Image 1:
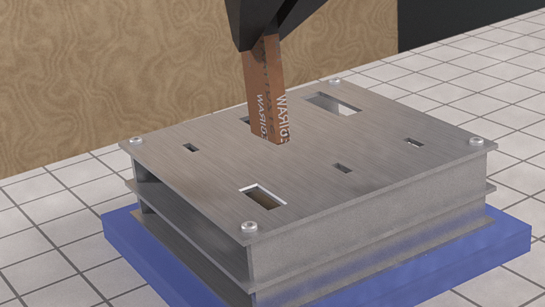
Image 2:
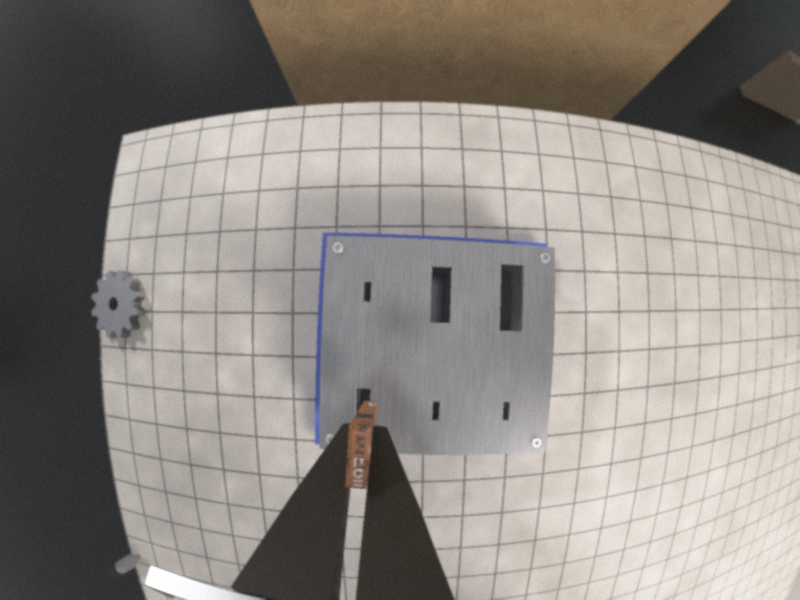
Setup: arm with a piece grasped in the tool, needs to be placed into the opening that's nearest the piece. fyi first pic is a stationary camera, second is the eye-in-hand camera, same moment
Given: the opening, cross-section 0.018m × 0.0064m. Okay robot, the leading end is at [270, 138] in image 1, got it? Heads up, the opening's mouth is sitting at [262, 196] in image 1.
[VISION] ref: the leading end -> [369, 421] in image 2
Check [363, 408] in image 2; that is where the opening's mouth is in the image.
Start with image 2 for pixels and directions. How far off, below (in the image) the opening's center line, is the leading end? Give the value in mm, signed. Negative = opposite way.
1.0
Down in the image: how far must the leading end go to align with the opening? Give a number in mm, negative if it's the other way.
-1.0
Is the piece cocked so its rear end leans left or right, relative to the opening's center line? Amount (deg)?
Right, 1°
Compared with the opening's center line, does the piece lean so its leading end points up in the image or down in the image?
Down
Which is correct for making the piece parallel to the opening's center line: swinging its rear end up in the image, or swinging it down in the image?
Down
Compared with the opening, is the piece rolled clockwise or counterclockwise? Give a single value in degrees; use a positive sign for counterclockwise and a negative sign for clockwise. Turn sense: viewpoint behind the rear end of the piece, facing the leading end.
-2
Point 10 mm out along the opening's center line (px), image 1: [259, 169]
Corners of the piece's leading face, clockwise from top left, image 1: [255, 135], [263, 132], [286, 142], [277, 145]
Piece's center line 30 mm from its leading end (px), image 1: [259, 48]
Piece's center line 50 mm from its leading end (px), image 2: [359, 451]
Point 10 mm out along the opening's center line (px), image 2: [360, 413]
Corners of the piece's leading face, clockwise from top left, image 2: [366, 403], [375, 403], [372, 439], [364, 439]
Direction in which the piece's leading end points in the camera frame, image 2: [-0.02, 0.15, 0.99]
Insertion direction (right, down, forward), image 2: [0.00, 0.06, 1.00]
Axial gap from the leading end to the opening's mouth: 20.0 mm
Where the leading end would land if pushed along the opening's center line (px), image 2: [373, 410]
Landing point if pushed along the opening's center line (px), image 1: [275, 193]
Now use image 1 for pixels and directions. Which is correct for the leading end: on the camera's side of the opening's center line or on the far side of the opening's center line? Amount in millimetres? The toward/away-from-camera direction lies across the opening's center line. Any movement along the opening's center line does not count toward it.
Far side, 1.6 mm
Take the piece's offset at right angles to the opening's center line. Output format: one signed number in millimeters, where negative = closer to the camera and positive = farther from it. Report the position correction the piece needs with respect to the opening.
-1.6
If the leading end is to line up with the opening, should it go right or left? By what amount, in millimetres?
Left, 4.4 mm
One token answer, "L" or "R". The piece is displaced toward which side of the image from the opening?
R
